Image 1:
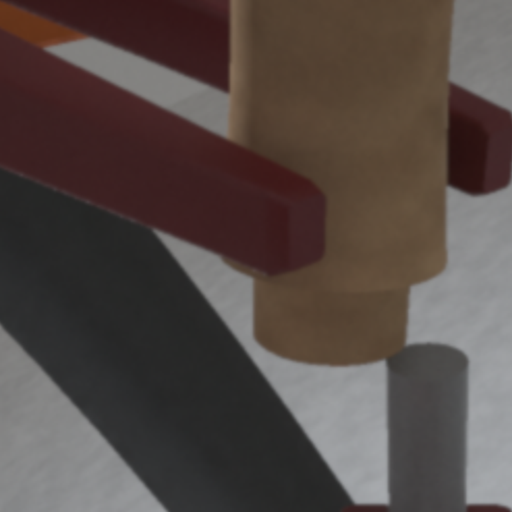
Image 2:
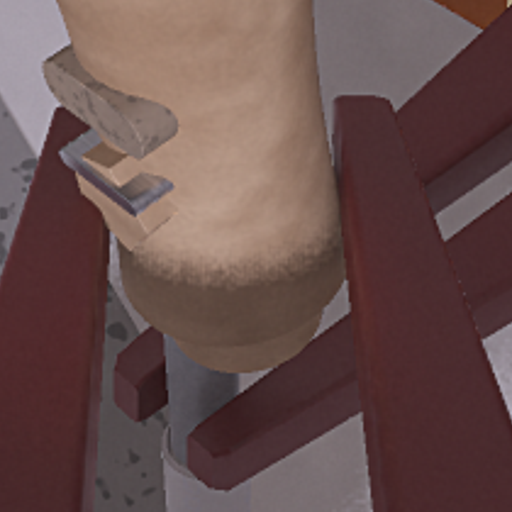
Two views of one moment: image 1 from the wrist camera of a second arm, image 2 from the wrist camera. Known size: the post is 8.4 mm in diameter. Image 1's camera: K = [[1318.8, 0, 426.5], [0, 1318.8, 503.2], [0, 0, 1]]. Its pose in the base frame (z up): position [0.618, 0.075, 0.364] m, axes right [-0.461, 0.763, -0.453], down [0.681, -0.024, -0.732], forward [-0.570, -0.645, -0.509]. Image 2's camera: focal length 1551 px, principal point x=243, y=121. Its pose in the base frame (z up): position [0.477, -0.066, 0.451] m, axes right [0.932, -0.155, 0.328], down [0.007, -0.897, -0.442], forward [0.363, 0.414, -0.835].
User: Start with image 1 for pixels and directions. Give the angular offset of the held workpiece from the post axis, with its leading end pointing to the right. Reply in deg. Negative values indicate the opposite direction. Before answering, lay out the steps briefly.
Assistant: Leading end at x=329, y=338
30 mm back along its center line: x=342, y=29
If it were straight, that would be at x=317, y=34
The difference has a component of 24.3 px to the right
At about 11.09 px/mm, that's 24.3 / 11.09 = 2.2 mm
Its back end leans asin(2.2 / 30) = 4° that way, so its leading end points to the left
Answer: -4
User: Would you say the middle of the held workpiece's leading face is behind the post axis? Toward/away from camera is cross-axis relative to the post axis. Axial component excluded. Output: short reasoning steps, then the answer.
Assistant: Image 1: leading end at x=329, y=338, post at x=427, y=360
Image 2: leading end at x=246, y=312, post at x=198, y=254
Let g be the gap along the axis, d the offset away from image 1's camera, and s the offset to the right in image 1
s ≈ -9.8 mm
In image 1 it looks 2.3 mm out along the axis: 0.89 g + 0.45 d + 0.02 s = 2.3
In image 2 it looks -6.0 mm out along the axis: 0.67 g - 0.51 d + 0.54 s = -6.0
Solving: g = 1.3 mm, d = 3.0 mm
Answer: Yes
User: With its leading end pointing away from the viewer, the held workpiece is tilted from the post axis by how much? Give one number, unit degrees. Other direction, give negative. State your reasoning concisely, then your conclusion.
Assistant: If it were straight, the held workpiece would be seen about 64° from end-on
It's seen about 69° from end-on
Its back end leans 69 - 64 = 5° away from the viewer, so its leading end points toward the viewer
Answer: -5
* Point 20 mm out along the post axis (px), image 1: x=428, y=166
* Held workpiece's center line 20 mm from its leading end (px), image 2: x=220, y=174
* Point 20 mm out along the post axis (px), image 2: x=192, y=116
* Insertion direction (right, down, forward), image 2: [0.01, 0.73, 0.68]
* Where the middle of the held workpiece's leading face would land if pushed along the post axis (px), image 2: x=246, y=320
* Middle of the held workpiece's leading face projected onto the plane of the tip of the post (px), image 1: x=330, y=349
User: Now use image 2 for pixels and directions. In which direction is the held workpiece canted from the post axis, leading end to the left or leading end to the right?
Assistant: Right
